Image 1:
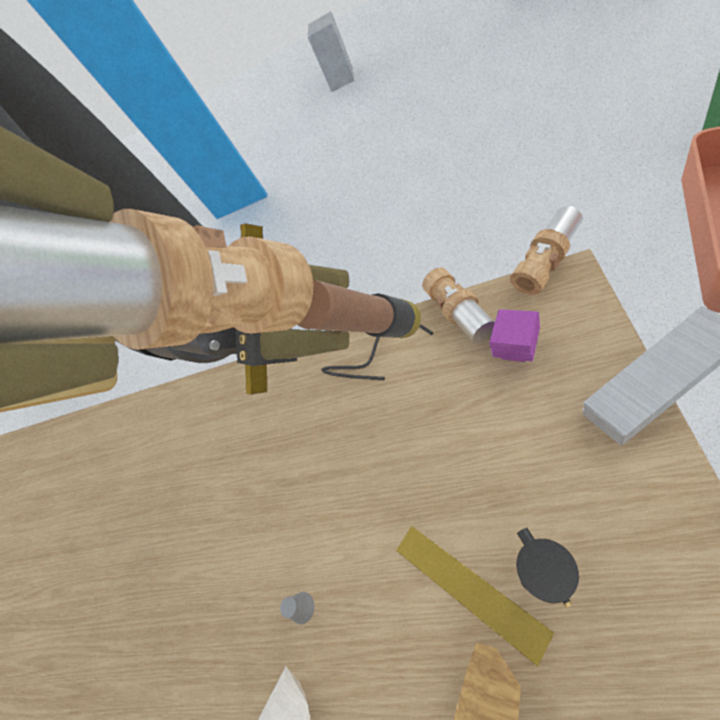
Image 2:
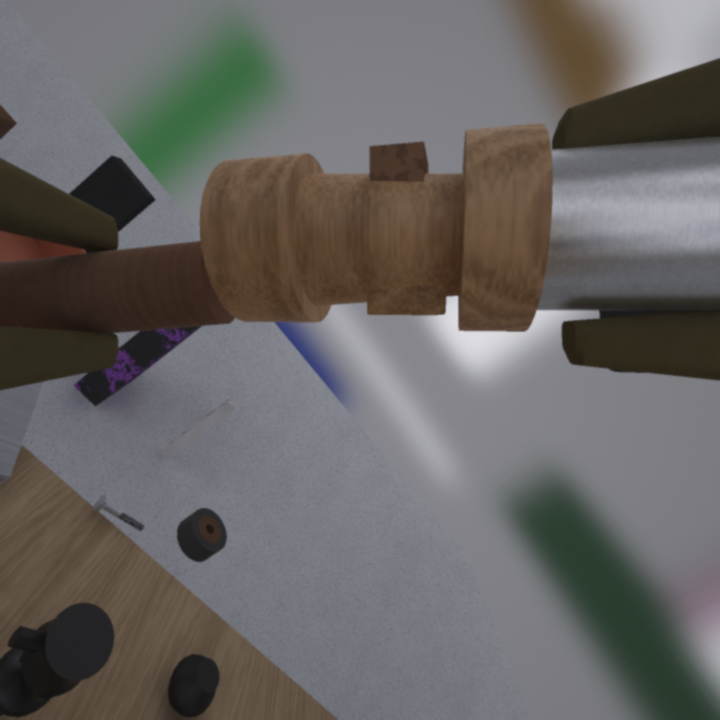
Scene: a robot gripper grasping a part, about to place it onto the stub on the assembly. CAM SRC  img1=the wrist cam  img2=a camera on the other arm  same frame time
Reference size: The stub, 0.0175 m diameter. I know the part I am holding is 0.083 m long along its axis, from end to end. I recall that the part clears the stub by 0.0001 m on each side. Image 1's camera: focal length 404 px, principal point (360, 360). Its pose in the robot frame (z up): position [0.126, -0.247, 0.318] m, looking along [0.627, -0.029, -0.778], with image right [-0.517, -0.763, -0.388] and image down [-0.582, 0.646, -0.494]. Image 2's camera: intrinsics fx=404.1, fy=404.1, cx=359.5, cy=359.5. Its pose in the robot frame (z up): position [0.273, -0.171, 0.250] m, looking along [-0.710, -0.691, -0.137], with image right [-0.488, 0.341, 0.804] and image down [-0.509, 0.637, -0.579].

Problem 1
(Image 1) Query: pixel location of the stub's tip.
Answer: (308, 304)

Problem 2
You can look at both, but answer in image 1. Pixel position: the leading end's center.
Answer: (279, 287)

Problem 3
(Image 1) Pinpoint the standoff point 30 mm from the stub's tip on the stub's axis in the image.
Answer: (250, 295)

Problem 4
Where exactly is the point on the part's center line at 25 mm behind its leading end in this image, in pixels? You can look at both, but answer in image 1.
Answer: (219, 284)

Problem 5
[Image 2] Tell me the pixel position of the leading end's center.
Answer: (244, 245)

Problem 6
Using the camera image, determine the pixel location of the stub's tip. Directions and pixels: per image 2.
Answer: (222, 282)

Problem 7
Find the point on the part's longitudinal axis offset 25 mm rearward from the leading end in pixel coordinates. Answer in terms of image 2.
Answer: (373, 240)

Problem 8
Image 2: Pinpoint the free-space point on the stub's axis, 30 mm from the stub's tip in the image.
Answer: (363, 269)

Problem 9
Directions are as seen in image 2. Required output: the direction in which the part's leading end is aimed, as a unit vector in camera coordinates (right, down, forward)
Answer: [-0.98, -0.03, 0.21]

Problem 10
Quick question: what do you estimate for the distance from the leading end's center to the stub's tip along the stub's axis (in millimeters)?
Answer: 8.1

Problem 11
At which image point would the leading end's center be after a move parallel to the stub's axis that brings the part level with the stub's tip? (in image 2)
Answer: (204, 249)

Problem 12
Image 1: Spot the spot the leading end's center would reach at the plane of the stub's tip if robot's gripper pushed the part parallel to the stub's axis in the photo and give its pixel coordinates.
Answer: (293, 290)

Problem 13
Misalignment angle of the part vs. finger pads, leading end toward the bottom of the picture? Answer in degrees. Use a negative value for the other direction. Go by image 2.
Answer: -5

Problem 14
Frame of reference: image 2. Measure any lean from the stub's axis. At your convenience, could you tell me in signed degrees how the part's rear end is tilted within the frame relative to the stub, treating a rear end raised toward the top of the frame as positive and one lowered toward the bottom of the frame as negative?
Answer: -4°

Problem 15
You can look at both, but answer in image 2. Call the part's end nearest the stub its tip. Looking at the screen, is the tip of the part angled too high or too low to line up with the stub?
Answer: Too high

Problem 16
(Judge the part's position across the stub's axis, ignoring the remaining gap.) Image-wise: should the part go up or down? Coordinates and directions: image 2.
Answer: Down

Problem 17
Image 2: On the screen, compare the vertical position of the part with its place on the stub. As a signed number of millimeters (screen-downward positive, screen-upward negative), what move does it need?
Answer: +6.8 mm

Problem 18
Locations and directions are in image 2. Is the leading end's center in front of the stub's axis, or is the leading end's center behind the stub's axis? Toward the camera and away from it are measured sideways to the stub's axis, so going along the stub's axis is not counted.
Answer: In front

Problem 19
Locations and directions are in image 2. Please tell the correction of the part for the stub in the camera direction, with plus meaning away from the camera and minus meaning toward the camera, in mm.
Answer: +5.0 mm

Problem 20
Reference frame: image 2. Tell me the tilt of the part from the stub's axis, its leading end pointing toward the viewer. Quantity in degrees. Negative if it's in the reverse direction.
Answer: -6

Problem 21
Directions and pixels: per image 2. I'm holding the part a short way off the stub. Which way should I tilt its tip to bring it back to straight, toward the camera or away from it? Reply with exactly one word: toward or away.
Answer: toward

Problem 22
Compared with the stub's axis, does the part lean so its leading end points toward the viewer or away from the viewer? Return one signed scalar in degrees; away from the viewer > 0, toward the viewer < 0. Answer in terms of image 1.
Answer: -4

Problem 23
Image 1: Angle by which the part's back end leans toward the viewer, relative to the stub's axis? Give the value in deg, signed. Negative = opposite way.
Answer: -4
